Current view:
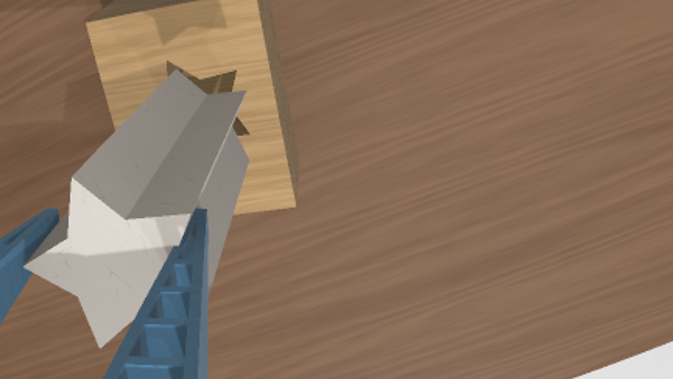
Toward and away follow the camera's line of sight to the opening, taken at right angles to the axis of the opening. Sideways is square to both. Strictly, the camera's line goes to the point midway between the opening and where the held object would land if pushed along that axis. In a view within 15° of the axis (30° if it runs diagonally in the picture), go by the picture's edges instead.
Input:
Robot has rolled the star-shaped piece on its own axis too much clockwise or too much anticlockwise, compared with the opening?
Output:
clockwise
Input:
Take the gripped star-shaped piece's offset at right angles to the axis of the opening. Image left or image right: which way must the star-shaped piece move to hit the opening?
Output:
Image left
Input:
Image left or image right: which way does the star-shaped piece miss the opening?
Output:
Image right
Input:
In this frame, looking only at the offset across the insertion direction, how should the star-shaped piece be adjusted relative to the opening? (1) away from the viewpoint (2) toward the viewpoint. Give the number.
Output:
1
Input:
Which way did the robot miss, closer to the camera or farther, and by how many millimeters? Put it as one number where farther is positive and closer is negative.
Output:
-6.7 mm
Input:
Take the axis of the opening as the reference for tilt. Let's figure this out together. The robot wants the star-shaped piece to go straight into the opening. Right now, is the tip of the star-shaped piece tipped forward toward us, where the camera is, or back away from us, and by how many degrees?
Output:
Back away from us, 6.6 degrees.
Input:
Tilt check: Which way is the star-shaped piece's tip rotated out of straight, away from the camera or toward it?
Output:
The tip is rotated 6.6° away from the camera.
